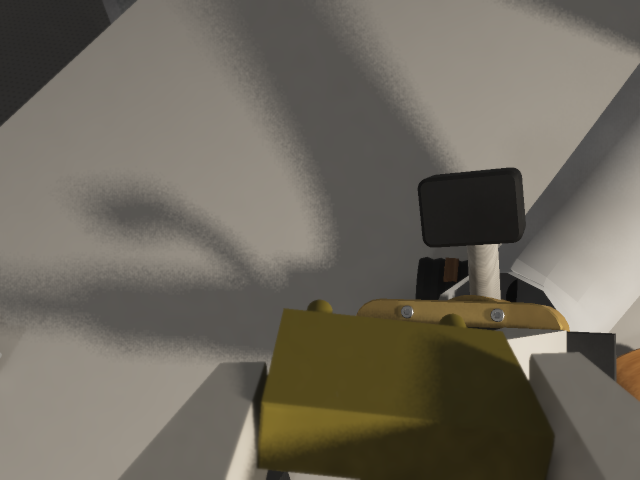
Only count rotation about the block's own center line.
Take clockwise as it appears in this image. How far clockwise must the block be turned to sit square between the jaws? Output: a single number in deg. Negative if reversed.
-9
